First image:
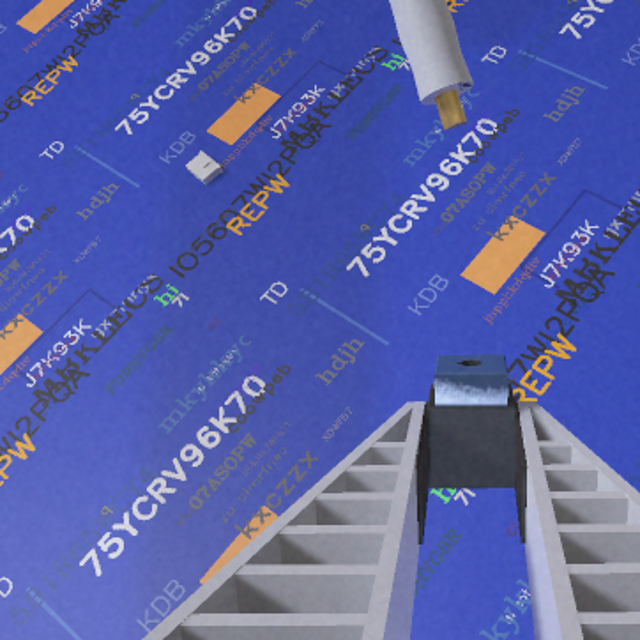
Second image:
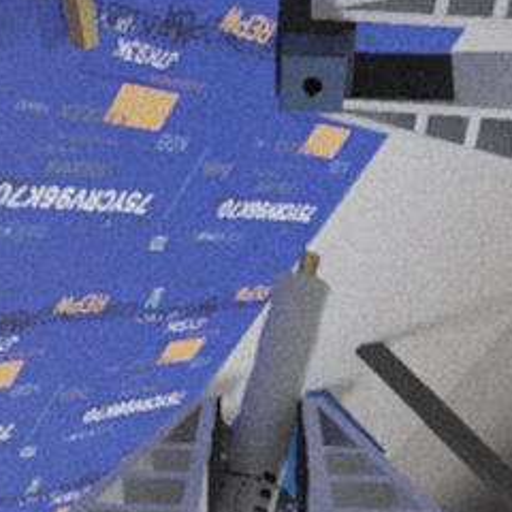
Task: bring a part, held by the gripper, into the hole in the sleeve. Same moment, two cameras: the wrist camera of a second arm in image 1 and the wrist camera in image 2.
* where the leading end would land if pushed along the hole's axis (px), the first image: (460, 366)
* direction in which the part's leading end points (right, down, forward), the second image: [0.26, -0.94, 0.23]
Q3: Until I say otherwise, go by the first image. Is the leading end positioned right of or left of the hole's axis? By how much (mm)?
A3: 2.2 mm left
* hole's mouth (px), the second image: (312, 85)
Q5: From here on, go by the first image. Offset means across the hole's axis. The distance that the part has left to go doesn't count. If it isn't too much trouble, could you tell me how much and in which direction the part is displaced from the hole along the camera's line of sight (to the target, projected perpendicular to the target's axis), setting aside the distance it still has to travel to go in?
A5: 2.3 mm toward the camera
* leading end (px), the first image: (457, 125)
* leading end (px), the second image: (311, 255)
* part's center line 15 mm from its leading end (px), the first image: (430, 40)
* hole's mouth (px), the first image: (471, 363)
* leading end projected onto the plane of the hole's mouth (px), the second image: (322, 95)
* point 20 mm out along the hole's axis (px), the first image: (470, 262)
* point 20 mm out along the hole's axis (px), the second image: (306, 152)
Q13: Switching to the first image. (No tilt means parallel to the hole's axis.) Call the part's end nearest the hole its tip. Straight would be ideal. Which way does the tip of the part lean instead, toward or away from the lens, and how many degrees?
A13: Toward the lens, 11°
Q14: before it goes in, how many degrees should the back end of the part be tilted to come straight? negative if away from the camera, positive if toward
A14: +11°
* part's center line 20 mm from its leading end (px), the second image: (283, 358)
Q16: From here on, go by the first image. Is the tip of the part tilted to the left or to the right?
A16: The tip is tilted to the right.
